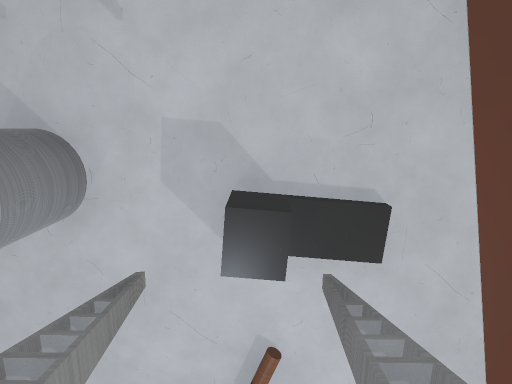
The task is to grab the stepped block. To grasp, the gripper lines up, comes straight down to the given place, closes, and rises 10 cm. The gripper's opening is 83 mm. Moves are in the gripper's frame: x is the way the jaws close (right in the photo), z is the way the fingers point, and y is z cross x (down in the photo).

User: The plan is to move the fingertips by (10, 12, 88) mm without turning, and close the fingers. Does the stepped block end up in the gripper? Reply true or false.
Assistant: true

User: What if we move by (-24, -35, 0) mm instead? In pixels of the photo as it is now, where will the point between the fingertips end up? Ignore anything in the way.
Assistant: (180, 208)

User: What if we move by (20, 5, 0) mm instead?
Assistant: (276, 290)

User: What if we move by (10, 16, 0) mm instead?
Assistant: (254, 311)

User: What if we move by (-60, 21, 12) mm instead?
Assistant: (119, 304)

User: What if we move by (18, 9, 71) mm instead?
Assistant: (267, 242)

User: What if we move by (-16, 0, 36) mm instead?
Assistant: (211, 249)

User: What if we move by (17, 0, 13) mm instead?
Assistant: (269, 267)
